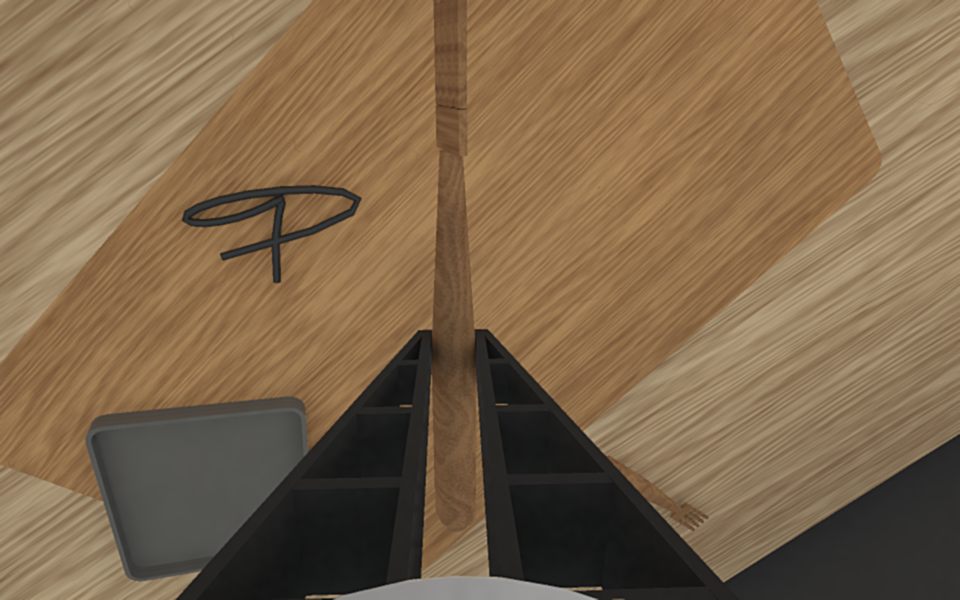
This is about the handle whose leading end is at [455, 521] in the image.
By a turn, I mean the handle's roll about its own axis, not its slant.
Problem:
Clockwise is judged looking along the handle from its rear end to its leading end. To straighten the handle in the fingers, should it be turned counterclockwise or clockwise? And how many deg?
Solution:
17 degrees clockwise
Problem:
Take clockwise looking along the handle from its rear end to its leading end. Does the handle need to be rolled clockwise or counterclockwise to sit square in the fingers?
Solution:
clockwise
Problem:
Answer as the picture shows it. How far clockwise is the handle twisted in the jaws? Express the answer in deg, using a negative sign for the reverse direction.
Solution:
-17
